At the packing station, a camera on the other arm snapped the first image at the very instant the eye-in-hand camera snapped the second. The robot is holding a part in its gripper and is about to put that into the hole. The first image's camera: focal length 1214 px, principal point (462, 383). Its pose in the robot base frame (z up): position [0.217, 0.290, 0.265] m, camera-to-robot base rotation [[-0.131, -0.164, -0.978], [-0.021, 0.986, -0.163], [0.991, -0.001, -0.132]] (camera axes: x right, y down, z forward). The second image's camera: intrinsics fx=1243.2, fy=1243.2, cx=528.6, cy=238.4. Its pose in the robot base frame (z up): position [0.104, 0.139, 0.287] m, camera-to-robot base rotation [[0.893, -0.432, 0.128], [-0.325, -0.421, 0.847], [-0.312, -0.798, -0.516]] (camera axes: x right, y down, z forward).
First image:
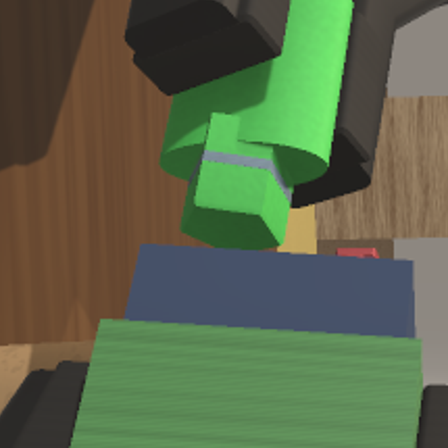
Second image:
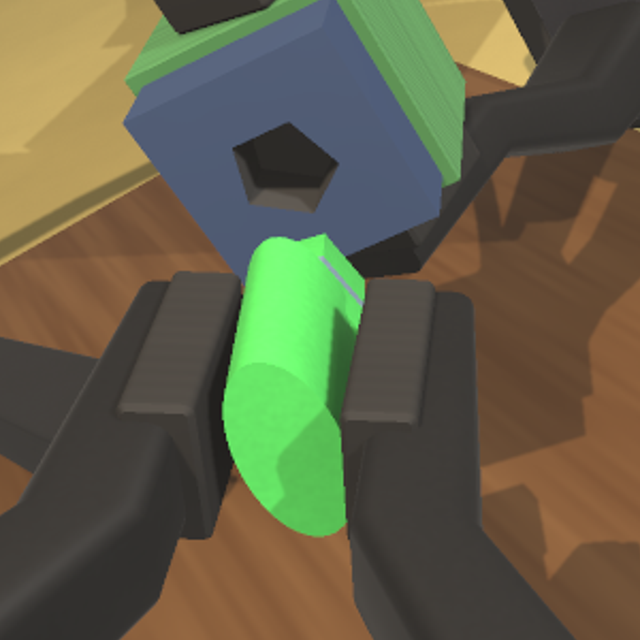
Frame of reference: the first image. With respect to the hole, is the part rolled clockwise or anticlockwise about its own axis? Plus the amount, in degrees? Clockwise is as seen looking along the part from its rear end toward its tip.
12° clockwise

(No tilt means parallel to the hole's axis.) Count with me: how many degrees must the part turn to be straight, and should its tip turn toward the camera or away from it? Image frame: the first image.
6 degrees, toward the camera.

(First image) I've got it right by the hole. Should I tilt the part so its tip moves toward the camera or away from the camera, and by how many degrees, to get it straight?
Tip toward the camera, 6°

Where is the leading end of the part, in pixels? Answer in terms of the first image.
(230, 231)

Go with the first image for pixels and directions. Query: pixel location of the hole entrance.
(290, 320)

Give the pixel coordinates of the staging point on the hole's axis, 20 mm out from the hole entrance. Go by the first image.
(314, 161)

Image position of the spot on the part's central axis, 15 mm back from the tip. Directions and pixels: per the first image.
(252, 110)

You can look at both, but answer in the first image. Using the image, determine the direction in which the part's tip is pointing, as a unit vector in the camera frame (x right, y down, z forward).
[-0.09, 0.92, -0.37]

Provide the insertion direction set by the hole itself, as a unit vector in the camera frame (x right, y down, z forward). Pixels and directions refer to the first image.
[-0.06, 0.88, -0.47]

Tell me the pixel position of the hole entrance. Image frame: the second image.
(284, 170)

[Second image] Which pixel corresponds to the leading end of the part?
(308, 278)

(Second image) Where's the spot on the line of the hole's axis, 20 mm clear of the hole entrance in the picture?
(253, 275)

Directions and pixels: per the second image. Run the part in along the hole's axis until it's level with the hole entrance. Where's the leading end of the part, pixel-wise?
(321, 225)

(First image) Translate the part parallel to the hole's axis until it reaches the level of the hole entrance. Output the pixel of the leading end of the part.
(214, 316)

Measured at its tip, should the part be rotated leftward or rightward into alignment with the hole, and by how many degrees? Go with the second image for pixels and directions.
Rightward, 3°

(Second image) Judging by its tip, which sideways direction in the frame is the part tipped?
Left
